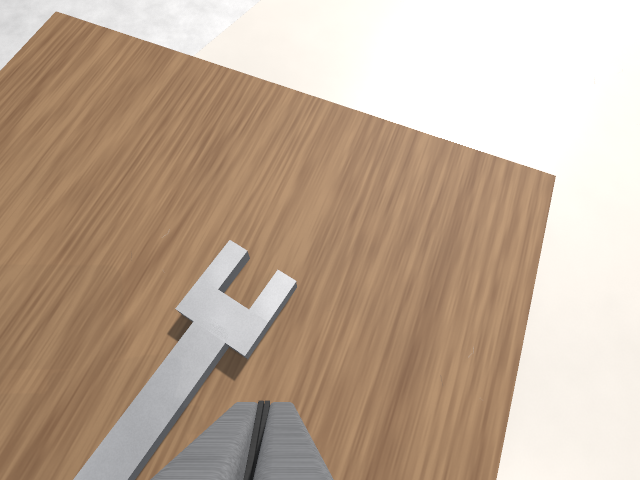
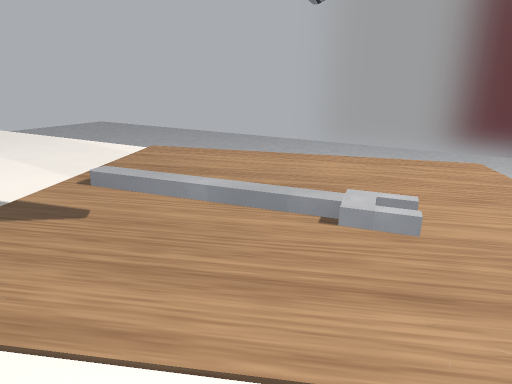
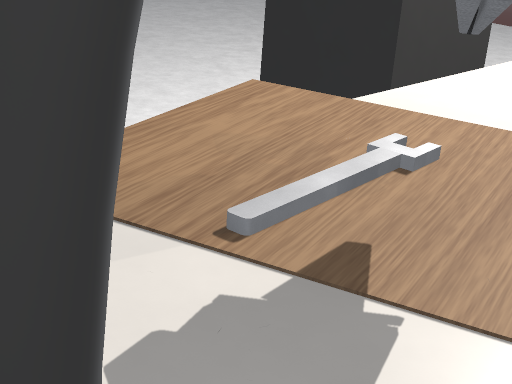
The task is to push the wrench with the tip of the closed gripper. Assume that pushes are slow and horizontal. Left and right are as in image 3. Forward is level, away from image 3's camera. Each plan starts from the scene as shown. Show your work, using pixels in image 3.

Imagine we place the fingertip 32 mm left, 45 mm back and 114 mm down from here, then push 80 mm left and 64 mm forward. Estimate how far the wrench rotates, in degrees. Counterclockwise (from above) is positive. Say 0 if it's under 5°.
Center of mass: (347, 175)
Path: (412, 200) to (295, 162)
Looking along the push, its line passes 5 mm left of the center of mass.
Pushing on the left turns it clockwise.
Answer: -28

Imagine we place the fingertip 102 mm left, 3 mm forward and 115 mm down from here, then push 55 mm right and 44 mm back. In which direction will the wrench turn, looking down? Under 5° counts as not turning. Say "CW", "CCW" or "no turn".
Center of mass: (347, 175)
Path: (310, 170) to (389, 197)
Looking along the push, its line passes 11 mm right of the center of mass.
Pushing on the right turns it counterclockwise.
Answer: CCW

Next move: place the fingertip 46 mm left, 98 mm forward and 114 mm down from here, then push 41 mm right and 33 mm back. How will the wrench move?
Center of mass: (347, 175)
Path: (367, 136) to (421, 152)
Looking along the push, its line passes 98 mm left of the center of mass.
Pushing on the left turns it clockwise.
Answer: It slides, and turns clockwise by about 20° (seen from above).

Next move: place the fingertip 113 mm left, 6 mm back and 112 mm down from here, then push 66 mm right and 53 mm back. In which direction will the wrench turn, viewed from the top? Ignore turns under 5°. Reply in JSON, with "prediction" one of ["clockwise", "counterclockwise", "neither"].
Center of mass: (347, 175)
Path: (297, 171) to (395, 204)
Looking along the push, its line passes 25 mm right of the center of mass.
Pushing on the right turns it counterclockwise.
Answer: {"prediction": "counterclockwise"}

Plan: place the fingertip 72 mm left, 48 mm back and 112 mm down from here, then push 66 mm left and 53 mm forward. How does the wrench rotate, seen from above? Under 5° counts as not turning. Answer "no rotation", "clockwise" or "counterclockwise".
Center of mass: (347, 175)
Path: (358, 195) to (264, 163)
Looking along the push, its line passes 32 mm left of the center of mass.
Pushing on the left turns it clockwise.
Answer: clockwise
